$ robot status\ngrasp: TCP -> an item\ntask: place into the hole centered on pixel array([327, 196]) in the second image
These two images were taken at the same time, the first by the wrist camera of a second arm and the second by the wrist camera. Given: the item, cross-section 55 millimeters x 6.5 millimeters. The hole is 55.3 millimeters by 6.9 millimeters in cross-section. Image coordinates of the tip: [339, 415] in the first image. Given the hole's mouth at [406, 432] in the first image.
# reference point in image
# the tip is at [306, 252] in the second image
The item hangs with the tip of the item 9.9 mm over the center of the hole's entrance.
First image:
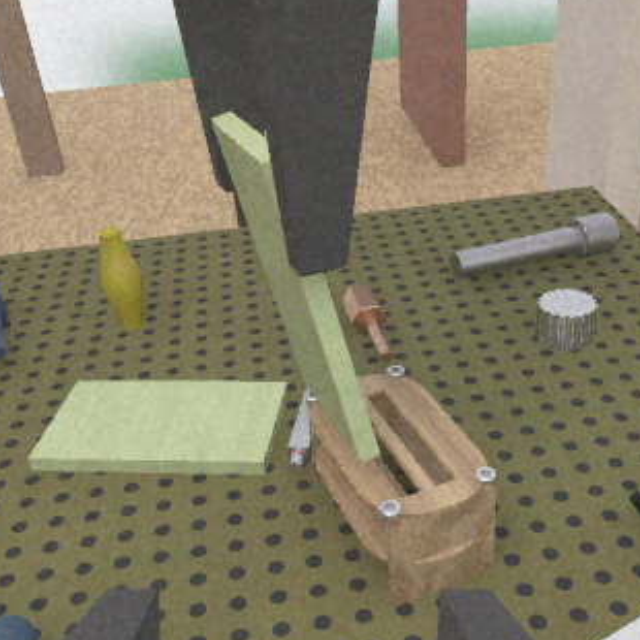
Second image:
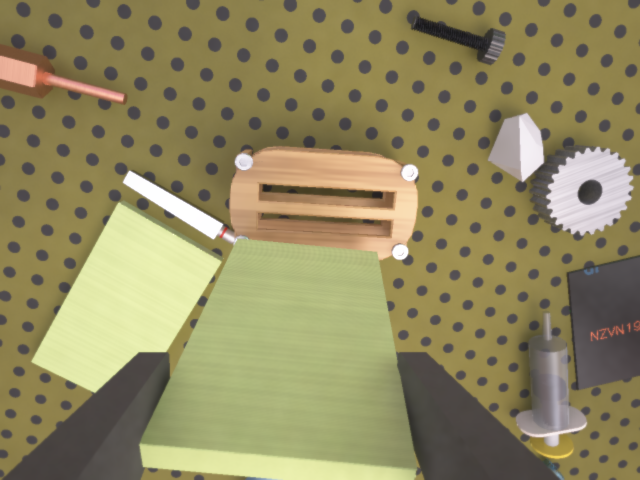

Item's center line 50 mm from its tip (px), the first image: [296, 286]
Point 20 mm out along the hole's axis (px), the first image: [405, 384]
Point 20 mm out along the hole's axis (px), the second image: [331, 205]
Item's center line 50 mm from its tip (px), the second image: [296, 327]
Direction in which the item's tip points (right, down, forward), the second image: [0.03, -0.42, 0.91]
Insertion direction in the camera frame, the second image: [-0.05, -0.26, 0.96]
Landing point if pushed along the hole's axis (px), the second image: [306, 245]
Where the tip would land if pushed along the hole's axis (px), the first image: [342, 439]

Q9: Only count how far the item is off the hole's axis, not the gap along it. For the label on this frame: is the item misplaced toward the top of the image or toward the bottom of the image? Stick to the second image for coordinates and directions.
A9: Bottom

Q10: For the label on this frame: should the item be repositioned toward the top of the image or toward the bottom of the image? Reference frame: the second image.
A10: Top

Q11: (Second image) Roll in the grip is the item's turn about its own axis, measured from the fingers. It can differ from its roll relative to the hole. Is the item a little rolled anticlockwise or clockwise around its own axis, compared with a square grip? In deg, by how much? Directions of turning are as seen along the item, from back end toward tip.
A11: Clockwise, 2°

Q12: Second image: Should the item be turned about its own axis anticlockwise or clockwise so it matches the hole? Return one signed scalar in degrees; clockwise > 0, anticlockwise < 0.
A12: -1

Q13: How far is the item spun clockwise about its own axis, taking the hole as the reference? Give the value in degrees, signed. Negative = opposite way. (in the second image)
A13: 1

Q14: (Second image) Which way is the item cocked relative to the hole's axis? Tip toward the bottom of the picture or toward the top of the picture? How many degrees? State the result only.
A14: Up, 10°

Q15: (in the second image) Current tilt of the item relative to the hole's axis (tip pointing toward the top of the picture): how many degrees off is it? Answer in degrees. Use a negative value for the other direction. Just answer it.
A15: 10

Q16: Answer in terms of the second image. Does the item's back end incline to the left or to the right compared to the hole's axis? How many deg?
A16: Left, 5°

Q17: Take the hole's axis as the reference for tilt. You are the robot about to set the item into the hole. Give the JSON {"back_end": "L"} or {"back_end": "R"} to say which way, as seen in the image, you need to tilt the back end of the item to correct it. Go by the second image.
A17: {"back_end": "R"}

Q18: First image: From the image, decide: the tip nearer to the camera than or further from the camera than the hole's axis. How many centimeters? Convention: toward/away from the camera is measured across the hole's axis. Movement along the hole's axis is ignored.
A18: Nearer, 0.1 cm

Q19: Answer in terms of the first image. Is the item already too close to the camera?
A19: Yes
